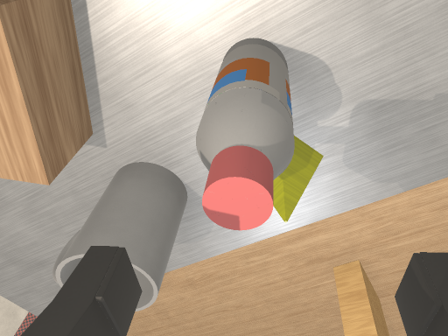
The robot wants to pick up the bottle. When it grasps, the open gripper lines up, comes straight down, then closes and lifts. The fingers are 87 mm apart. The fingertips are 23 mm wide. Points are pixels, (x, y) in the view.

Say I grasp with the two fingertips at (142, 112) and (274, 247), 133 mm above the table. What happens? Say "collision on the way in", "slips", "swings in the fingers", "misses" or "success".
success
